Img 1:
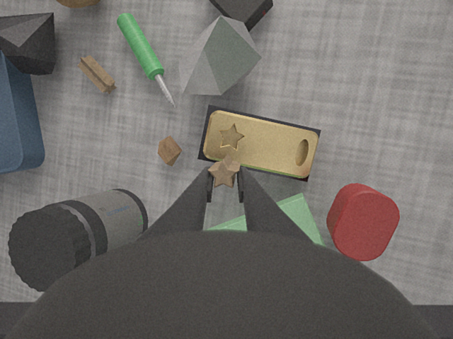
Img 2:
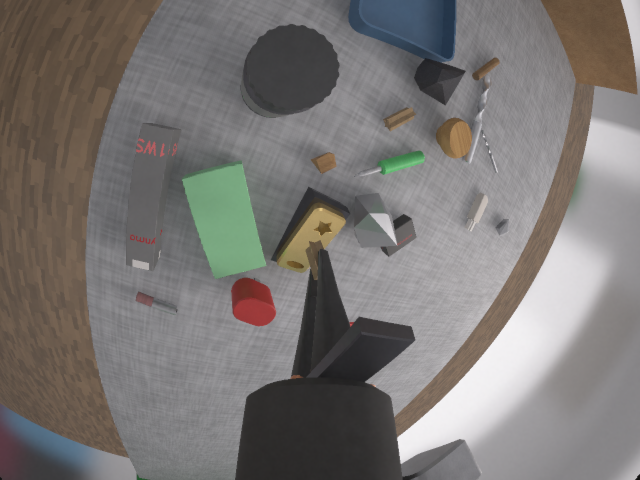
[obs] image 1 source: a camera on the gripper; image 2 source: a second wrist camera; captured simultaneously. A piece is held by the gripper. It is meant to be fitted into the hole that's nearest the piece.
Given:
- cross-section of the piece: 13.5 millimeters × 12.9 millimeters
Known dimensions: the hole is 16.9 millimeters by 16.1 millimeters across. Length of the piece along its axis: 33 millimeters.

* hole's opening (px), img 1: [231, 137]
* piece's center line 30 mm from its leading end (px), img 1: [223, 174]
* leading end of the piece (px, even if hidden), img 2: [314, 246]
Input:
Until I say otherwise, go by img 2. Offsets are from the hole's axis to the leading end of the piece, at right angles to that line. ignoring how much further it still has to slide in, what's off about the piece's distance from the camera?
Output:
it's too close
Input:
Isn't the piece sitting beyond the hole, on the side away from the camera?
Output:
No
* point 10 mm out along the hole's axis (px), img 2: [325, 236]
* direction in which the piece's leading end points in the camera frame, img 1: [0.07, -0.14, 0.99]
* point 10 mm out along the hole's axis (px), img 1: [232, 138]
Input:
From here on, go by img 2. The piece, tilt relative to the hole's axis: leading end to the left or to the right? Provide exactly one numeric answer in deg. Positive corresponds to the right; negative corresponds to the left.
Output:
-4
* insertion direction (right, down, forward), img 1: [-0.04, -0.15, 0.99]
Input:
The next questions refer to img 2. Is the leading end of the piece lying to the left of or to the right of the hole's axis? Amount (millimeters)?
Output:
left, 10.5 mm
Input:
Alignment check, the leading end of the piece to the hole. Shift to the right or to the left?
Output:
right
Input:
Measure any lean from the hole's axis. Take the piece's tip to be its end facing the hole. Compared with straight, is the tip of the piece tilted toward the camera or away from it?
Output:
The tip is tilted 5° away from the camera.
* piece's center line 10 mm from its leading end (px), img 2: [317, 254]
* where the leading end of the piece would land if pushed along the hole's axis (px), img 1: [226, 159]
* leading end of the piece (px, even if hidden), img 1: [228, 166]
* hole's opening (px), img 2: [323, 228]
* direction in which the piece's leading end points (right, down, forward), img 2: [-0.22, -0.54, 0.82]
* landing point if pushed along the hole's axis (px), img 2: [308, 222]
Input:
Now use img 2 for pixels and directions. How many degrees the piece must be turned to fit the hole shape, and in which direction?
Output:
12° clockwise
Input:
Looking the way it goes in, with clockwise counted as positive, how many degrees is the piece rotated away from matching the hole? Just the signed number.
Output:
-12
